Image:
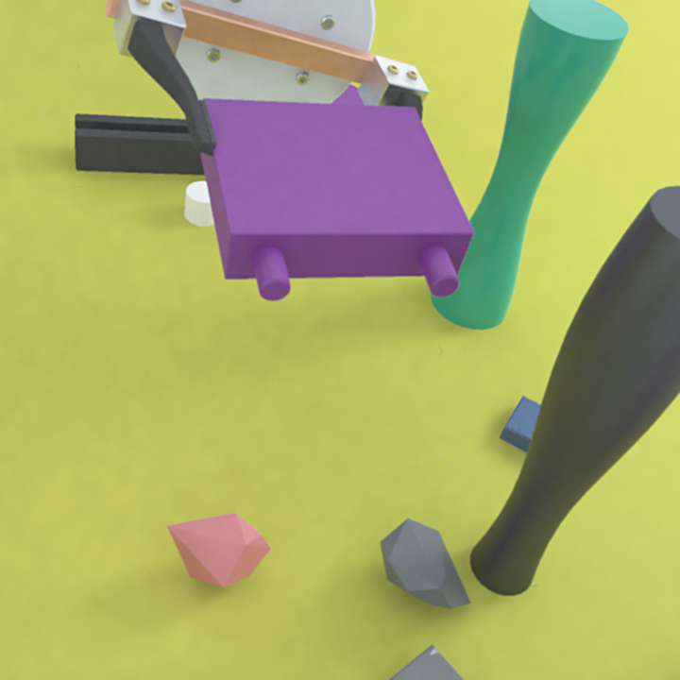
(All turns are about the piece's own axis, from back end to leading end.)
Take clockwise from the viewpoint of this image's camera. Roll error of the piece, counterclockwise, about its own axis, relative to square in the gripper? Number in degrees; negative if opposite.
13.8
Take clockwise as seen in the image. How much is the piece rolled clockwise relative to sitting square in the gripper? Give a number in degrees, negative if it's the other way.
-13.8
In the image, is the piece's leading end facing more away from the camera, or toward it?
Toward
